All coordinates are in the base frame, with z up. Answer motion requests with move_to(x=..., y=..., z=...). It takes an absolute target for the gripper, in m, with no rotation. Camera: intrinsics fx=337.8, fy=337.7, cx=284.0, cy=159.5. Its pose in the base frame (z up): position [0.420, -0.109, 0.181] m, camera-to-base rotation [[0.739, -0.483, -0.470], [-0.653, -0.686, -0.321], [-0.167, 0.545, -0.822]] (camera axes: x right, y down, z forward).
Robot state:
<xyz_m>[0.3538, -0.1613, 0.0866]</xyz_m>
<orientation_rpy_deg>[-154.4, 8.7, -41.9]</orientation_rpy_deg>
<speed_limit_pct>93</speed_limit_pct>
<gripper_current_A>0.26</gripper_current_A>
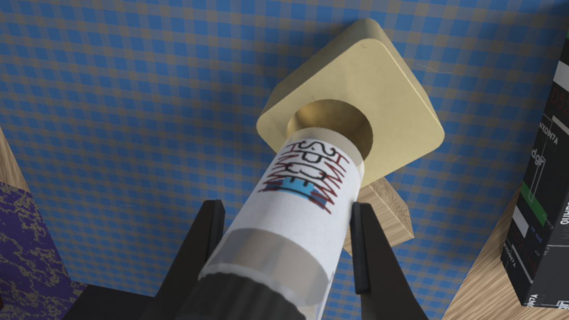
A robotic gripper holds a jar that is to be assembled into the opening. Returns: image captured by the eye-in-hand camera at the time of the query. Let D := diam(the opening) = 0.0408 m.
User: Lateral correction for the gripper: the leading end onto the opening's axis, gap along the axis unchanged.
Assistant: move_to(x=0.3577, y=-0.1593, z=0.0866)

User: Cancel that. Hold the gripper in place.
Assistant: move_to(x=0.3538, y=-0.1613, z=0.0866)

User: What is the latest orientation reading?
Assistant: [-154.4, 8.7, -41.9]
